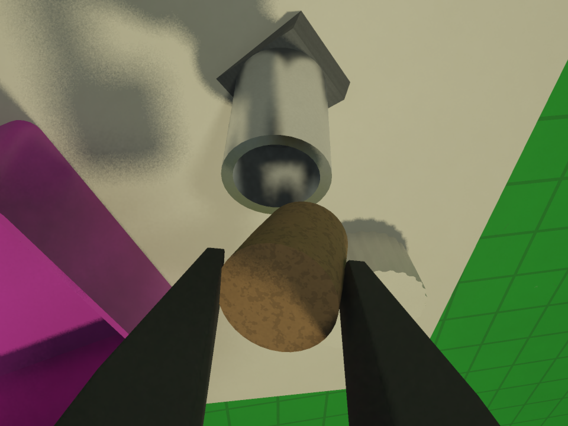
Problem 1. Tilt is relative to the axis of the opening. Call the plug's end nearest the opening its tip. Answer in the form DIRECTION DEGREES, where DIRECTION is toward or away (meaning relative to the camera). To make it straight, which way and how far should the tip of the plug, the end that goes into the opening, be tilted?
toward 25
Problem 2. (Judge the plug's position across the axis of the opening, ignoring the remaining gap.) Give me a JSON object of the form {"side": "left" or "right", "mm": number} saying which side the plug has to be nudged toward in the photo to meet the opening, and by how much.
{"side": "left", "mm": 8}
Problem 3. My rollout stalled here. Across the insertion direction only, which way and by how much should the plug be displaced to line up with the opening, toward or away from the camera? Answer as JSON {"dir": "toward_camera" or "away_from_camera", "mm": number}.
{"dir": "toward_camera", "mm": 1}
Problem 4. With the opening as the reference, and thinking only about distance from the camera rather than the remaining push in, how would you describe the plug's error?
Further from the camera than the target
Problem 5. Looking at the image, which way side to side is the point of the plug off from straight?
Right
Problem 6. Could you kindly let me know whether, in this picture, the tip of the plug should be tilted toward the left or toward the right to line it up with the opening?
The tip should be tilted toward the left.
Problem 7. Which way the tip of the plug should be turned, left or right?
It should be turned to the left.
